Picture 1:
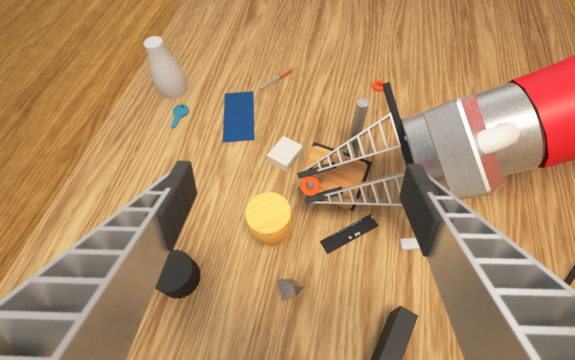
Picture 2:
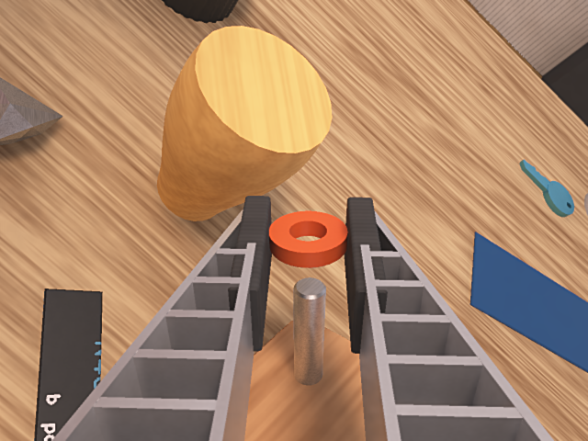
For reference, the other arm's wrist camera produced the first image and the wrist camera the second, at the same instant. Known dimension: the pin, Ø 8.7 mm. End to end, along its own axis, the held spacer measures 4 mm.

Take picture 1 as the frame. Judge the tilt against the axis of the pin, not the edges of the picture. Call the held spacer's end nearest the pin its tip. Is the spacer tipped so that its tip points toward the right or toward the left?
Its tip points toward the right.
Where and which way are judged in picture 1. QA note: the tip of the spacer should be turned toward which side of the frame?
Left
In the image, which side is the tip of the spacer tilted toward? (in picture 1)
Right
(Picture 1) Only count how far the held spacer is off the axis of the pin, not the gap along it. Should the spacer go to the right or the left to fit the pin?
It should go to the left.
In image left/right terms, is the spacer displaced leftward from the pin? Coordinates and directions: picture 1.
No
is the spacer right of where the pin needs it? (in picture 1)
yes
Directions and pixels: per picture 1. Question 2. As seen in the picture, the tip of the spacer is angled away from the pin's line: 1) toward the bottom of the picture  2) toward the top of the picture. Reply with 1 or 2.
2
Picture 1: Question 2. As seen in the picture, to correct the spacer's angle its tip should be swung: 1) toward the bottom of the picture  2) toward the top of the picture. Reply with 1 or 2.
1
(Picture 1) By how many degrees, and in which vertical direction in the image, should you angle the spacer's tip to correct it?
2° down
